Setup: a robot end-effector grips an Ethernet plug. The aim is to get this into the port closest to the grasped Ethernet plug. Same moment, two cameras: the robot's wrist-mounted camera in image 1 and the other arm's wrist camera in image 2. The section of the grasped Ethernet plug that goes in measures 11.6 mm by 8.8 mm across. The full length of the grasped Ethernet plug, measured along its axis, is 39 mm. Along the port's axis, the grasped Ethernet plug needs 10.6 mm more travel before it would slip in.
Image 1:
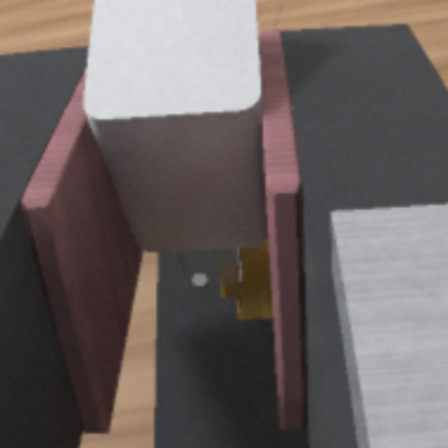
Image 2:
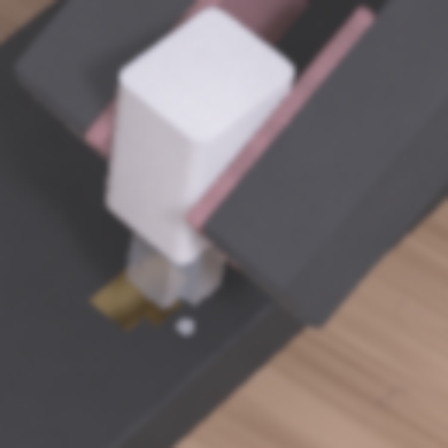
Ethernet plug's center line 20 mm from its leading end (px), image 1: x=196, y=157
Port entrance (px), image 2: x=139, y=289
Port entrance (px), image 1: x=262, y=277
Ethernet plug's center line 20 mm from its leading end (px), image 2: x=191, y=175
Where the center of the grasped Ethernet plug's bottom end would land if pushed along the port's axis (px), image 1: x=220, y=282
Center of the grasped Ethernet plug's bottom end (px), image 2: x=175, y=270
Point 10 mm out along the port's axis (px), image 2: x=142, y=248
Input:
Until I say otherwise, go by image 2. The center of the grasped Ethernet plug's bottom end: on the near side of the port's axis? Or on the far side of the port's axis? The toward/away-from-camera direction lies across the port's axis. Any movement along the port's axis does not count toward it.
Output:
Near side
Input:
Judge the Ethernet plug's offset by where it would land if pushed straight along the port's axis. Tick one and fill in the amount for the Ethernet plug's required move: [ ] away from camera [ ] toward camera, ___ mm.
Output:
Away from camera, 3.4 mm
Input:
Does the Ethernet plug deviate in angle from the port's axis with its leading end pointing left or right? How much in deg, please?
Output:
3° left
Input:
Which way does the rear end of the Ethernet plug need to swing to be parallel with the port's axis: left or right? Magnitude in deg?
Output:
3° left
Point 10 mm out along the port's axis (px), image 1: x=259, y=241
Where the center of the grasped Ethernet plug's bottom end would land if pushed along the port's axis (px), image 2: x=172, y=313
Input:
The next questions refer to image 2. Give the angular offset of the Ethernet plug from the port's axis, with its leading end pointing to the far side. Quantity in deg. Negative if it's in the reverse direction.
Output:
-3
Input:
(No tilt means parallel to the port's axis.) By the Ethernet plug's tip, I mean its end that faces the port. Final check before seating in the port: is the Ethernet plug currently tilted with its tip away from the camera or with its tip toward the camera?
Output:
It is tilted with its tip 3° toward the camera.
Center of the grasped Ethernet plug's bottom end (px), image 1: x=213, y=243
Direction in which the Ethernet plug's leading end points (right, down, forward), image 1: [0.08, 0.51, 0.86]
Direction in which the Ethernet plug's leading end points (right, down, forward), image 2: [-0.07, 0.54, 0.84]
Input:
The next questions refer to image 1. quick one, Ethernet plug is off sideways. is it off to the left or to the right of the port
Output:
to the left
